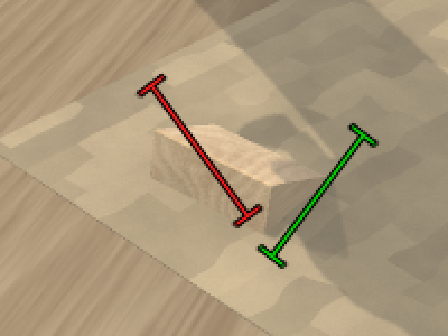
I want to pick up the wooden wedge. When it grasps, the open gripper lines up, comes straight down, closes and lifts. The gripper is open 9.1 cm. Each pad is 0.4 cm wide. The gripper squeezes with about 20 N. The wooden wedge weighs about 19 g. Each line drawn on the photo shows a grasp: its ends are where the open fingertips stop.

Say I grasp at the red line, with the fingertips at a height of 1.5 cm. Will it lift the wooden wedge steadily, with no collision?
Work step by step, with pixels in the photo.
Open fingertips: (151, 85) and (247, 216)
Way in: clear.
The fingers overlap it by 0.7 cm from their tips.
They meet a corner or a slope.
That's too steep for friction to hold.
Answer: No
